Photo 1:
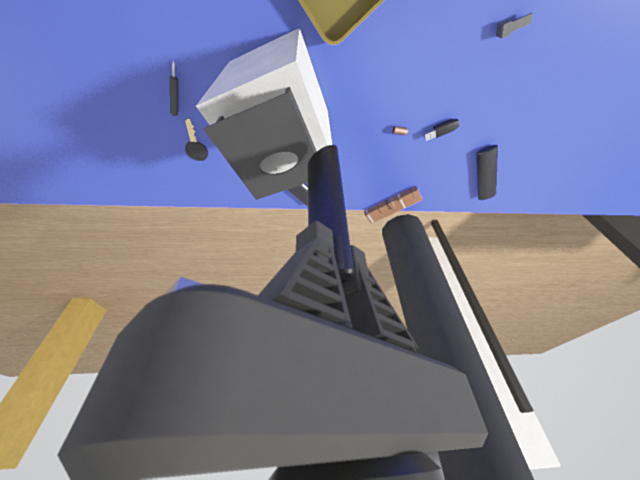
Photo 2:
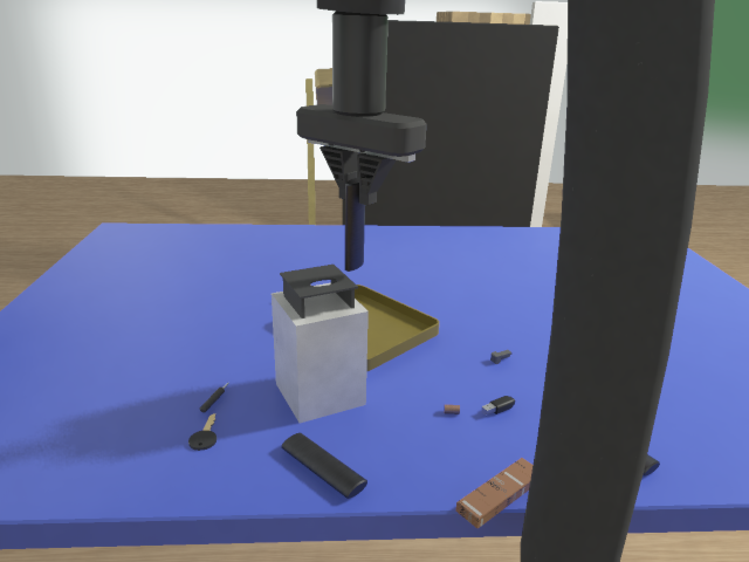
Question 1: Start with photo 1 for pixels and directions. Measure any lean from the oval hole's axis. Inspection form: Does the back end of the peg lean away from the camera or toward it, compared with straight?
The back end leans 6° away from the camera.
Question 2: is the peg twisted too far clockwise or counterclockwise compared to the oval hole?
counterclockwise
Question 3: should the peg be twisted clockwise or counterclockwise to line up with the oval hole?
clockwise
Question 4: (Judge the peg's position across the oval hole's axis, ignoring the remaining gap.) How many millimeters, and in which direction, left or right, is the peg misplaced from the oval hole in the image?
27.7 mm, right
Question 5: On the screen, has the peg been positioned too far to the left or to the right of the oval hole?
It has been positioned too far to the right.
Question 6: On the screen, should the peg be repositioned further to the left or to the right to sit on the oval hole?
It should be repositioned further to the left.
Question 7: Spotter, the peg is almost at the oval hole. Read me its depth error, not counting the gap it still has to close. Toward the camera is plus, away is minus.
+13.3 mm
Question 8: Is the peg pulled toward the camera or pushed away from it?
pulled
